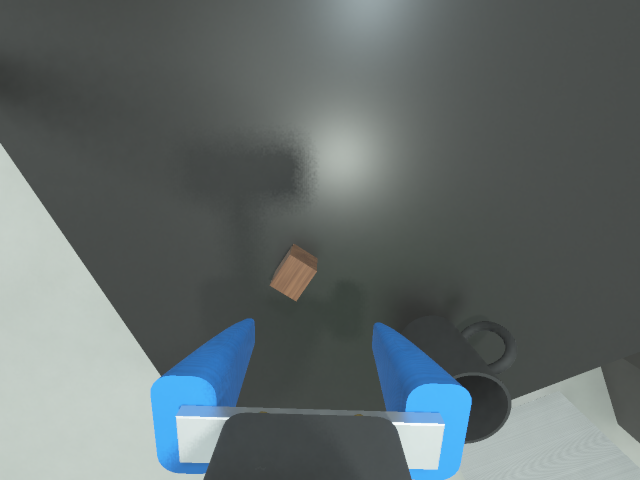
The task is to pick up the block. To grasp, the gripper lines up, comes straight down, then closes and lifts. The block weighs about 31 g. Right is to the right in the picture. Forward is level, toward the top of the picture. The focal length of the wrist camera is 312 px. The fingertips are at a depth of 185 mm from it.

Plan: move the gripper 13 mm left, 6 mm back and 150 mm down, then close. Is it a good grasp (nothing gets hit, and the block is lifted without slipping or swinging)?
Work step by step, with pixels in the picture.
Open fingertips: [271, 262] and [337, 264]
Their height above the table: 16 mm
Way in: clear.
The fingers overlap it by 27 mm from their tips.
Width at the pads: 37 mm
Once gripped, the pads press on it head-on.
Weight: about 31 g
Center of mass: [294, 271], 8 mm horizontally from the middle of where it's gripped
The pads can hold that.
Answer: Yes
